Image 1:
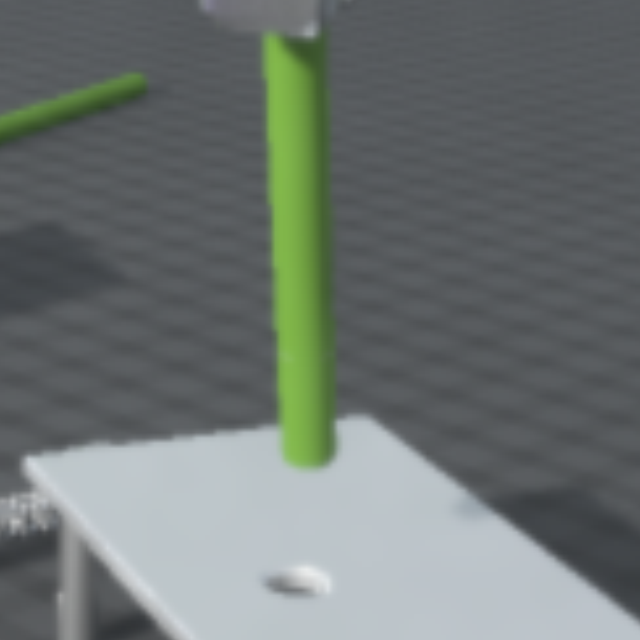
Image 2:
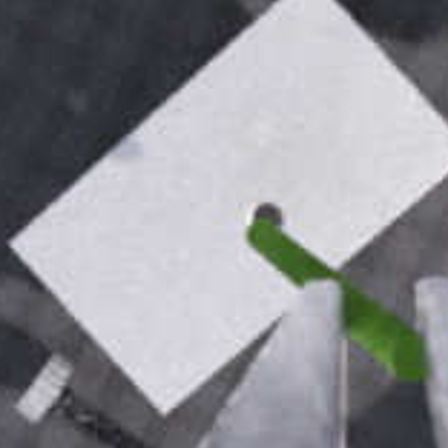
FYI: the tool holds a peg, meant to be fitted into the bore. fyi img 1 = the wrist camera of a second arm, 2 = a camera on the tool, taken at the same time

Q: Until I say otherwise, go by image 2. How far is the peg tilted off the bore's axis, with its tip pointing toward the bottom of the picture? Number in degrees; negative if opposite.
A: +1.2
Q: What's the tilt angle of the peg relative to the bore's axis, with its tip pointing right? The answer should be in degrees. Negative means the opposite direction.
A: -19.2
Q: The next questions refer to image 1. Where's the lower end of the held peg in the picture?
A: (309, 452)
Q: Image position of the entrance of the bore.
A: (295, 580)
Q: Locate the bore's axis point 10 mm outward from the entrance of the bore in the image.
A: (300, 494)
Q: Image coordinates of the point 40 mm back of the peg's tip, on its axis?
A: (299, 133)
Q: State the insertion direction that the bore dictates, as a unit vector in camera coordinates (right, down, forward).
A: [-0.04, 0.95, 0.32]
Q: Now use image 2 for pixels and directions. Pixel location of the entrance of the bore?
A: (266, 219)
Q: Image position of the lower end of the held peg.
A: (260, 234)
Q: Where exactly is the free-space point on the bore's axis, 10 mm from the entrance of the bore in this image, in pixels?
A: (262, 231)
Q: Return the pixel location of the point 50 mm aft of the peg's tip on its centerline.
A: (352, 308)
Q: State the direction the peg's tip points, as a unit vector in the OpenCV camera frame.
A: [-0.23, -0.06, 0.97]
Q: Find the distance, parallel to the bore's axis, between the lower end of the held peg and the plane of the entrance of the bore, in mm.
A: 15.0 mm
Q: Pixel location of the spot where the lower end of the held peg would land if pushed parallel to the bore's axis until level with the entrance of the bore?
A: (266, 216)
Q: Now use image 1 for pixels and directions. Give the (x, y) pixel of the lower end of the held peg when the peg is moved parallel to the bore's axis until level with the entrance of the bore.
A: (302, 581)
